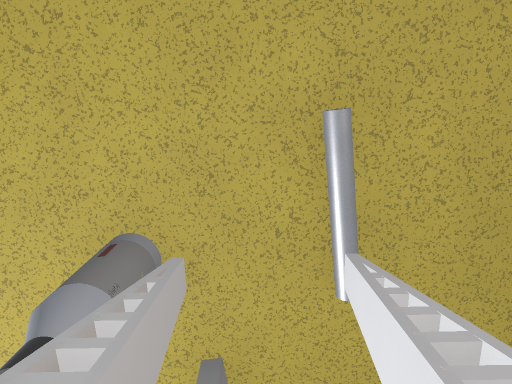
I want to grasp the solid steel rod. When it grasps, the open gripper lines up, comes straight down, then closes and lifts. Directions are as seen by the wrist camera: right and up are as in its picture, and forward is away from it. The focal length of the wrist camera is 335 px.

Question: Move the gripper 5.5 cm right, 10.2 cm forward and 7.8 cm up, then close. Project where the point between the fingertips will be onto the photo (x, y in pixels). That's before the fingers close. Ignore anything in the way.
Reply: [341, 121]

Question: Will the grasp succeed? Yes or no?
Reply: No
